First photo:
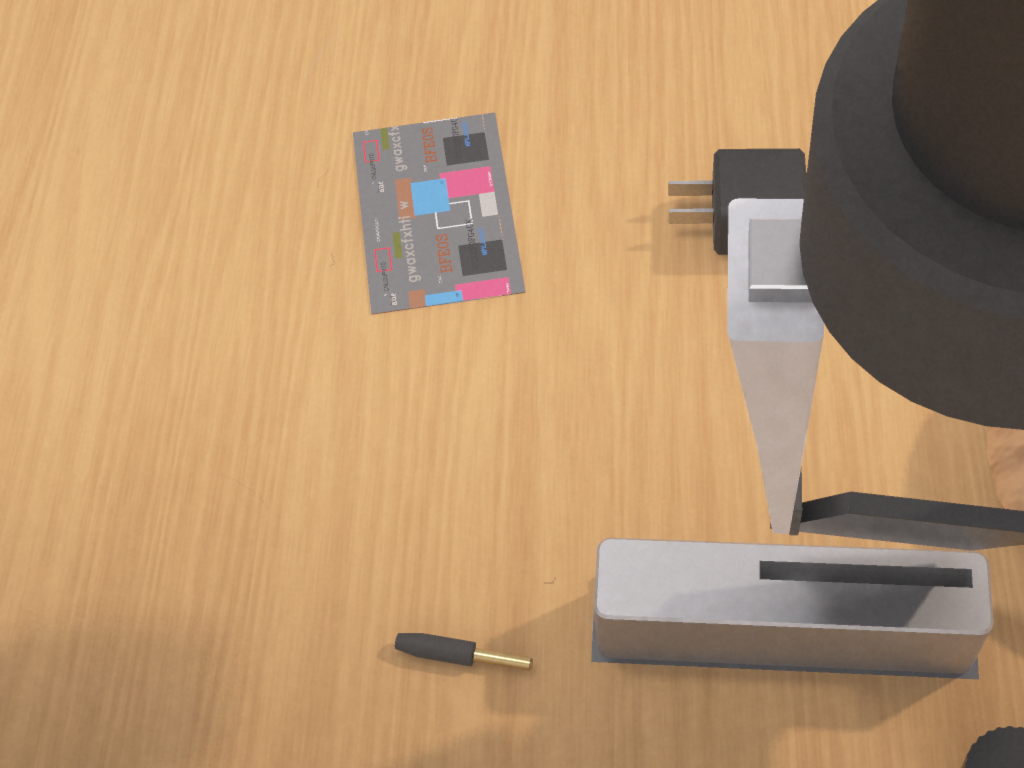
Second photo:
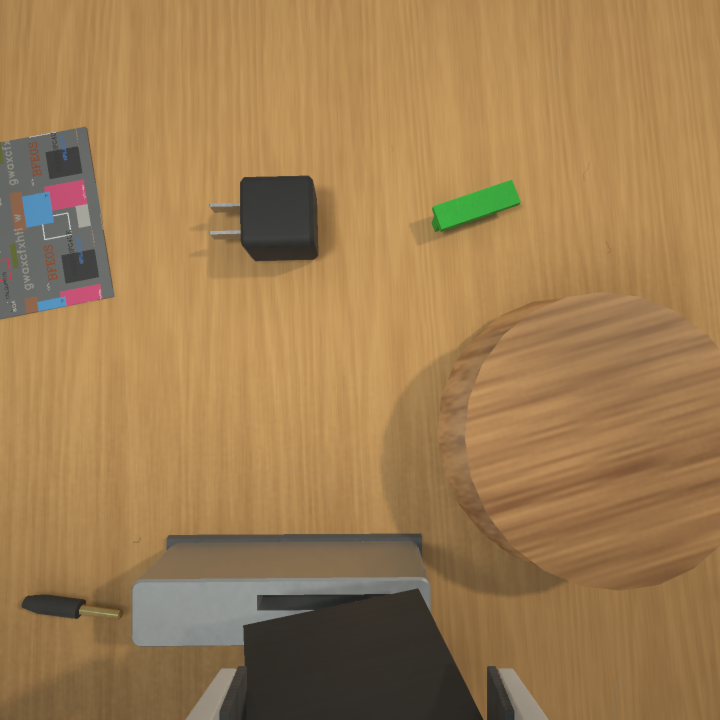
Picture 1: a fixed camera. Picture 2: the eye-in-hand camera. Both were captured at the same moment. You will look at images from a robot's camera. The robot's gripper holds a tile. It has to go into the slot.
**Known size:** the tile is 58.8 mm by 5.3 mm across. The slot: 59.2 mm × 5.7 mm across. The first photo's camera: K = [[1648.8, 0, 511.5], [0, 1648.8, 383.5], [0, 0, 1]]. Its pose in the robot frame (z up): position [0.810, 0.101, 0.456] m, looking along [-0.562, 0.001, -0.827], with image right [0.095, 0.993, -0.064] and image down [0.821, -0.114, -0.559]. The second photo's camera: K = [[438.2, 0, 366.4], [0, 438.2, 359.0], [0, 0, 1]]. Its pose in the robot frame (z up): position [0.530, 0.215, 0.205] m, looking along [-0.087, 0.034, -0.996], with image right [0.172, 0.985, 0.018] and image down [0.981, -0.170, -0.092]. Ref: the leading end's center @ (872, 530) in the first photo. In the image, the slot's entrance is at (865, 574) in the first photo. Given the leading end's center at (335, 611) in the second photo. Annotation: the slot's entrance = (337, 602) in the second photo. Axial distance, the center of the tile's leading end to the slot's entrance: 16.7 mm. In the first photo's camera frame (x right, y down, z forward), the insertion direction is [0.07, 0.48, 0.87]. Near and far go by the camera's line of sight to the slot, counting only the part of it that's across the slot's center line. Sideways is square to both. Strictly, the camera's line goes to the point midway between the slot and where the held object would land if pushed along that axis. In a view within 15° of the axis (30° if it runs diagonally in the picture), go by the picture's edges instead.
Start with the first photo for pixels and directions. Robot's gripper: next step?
Tilt the tile's tail end 20.6 degrees left and 14.1 degrees farther from the camera, pivoting on its leading end. Move the tile 1.6 mm right and 5.9 mm closer to the camera. Then guide it straight in.
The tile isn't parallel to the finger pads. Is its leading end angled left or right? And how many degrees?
16.6 degrees left
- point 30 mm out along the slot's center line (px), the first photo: (878, 531)
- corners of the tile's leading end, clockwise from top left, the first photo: (770, 509), (972, 531), (971, 550), (769, 528)
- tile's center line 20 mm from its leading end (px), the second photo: (350, 669)
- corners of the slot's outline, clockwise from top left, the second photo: (257, 595), (417, 593), (417, 609), (257, 610)
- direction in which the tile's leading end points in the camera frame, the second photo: [-0.29, -0.32, 0.90]
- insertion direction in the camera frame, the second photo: [-0.02, 0.00, 1.00]
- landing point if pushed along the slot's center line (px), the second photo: (337, 585)
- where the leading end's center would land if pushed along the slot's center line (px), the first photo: (865, 554)
